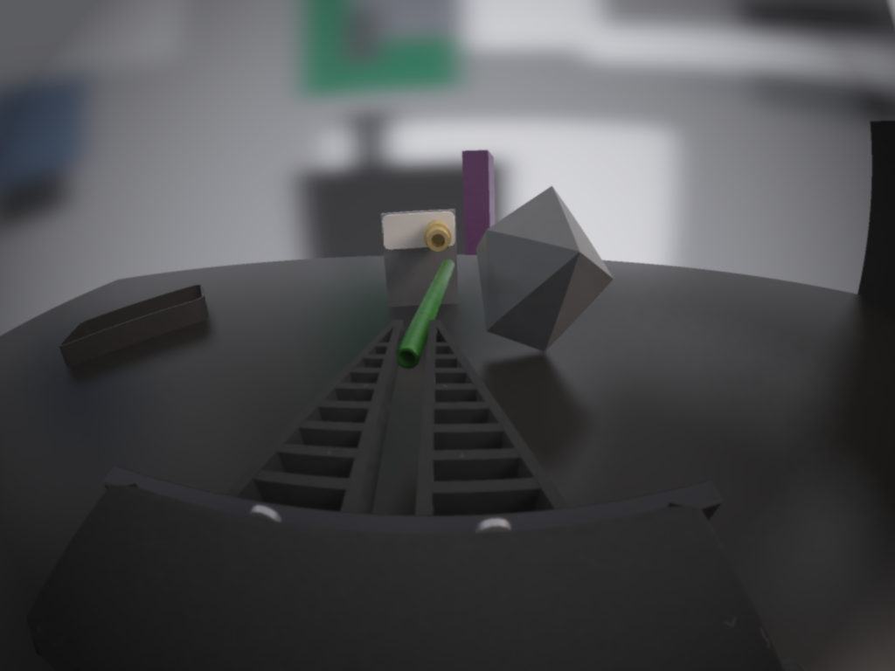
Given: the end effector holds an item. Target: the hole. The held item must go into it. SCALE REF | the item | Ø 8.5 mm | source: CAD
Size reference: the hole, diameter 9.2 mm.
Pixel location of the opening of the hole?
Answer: (438, 240)
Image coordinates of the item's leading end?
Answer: (448, 265)
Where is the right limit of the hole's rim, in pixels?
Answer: (444, 240)
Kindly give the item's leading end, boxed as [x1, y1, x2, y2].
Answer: [441, 259, 454, 271]
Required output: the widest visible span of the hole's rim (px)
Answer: 14 px
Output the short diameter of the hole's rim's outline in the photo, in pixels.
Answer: 13 px
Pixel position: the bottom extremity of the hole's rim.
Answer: (438, 247)
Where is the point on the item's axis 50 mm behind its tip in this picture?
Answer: (437, 288)
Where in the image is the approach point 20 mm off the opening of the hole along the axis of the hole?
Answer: (438, 245)
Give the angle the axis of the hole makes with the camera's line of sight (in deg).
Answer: 8°
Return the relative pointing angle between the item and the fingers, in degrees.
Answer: 7°
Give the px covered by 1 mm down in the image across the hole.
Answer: 1.5
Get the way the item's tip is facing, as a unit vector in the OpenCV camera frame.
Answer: [0.11, -0.43, 0.90]
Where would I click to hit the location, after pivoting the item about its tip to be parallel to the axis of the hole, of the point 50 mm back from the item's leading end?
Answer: (452, 285)
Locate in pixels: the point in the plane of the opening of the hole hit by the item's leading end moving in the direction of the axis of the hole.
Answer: (447, 264)
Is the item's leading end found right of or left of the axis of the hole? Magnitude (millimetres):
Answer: Right, 7 mm
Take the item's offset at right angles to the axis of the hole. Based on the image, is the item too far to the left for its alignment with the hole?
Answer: No
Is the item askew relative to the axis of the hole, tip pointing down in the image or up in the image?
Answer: Up
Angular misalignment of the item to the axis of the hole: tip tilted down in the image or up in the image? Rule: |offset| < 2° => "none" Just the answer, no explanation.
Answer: Up
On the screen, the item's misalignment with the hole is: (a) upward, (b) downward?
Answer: (b) downward
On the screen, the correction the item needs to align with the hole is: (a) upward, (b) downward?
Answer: (a) upward
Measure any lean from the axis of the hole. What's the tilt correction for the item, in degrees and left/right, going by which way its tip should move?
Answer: 9° left
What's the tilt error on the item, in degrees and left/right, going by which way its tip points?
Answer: 9° right
